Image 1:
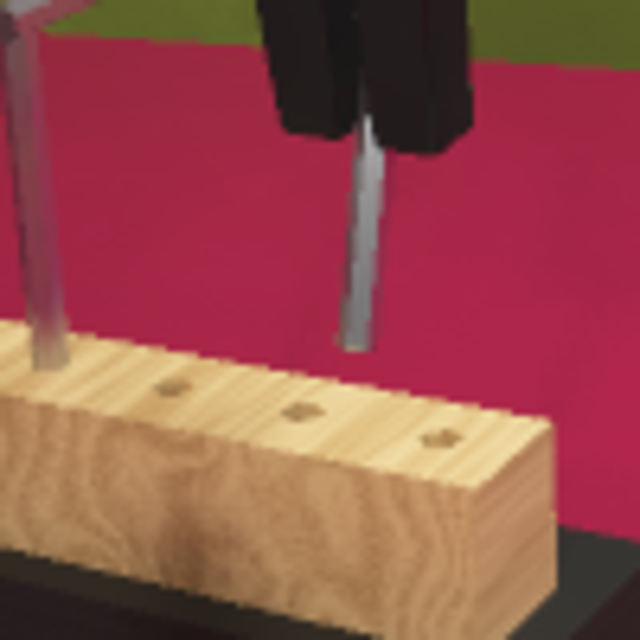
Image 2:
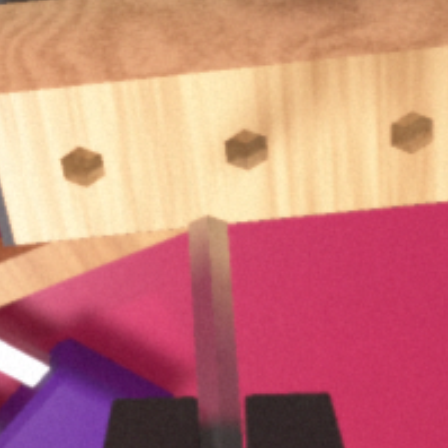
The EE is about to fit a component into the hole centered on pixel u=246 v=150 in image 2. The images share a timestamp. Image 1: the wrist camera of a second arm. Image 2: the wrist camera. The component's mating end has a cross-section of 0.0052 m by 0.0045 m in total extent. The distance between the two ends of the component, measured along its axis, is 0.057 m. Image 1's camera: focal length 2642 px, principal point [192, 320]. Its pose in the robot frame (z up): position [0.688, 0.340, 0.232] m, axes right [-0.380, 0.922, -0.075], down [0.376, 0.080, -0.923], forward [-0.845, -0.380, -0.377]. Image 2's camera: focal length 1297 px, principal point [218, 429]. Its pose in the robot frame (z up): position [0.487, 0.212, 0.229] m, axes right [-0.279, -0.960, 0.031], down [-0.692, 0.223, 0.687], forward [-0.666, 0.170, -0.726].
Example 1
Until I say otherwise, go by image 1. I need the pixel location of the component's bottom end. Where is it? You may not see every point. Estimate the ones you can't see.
[357, 349]
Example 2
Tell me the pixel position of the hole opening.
[302, 412]
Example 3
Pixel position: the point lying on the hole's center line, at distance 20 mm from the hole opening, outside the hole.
[293, 264]
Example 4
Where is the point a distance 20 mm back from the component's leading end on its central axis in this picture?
[371, 191]
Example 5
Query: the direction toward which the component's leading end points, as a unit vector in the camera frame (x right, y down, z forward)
[-0.08, 0.99, 0.15]
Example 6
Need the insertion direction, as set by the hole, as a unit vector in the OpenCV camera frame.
[0.08, 0.92, 0.38]
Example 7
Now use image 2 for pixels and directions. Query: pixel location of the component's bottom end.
[207, 227]
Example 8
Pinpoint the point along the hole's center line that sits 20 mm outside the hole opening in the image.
[255, 249]
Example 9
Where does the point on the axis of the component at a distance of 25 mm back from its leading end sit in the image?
[219, 409]
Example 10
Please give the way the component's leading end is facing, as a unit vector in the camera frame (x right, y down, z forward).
[-0.05, -0.86, 0.50]
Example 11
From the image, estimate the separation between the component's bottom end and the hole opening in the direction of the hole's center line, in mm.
7.5 mm
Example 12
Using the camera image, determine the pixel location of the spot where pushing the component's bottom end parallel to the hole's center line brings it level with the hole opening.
[205, 191]
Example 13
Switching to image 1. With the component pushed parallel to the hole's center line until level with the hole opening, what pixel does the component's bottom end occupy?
[360, 404]
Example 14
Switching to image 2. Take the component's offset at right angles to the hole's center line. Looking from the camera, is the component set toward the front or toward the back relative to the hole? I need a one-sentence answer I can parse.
It is set toward the back.
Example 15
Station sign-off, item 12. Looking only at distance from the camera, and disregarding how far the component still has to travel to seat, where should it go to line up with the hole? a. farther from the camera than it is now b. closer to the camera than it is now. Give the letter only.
b
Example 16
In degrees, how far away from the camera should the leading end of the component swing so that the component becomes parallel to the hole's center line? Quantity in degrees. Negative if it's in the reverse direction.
16
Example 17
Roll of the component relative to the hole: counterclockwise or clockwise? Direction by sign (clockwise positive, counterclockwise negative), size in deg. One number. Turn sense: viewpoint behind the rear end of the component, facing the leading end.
4
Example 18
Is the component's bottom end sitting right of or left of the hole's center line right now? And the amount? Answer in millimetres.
Left, 5.2 mm
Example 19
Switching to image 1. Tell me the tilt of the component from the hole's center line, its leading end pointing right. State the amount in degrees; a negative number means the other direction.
-9
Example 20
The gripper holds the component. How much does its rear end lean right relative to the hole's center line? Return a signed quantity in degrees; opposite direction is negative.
9
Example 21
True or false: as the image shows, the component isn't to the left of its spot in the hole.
True
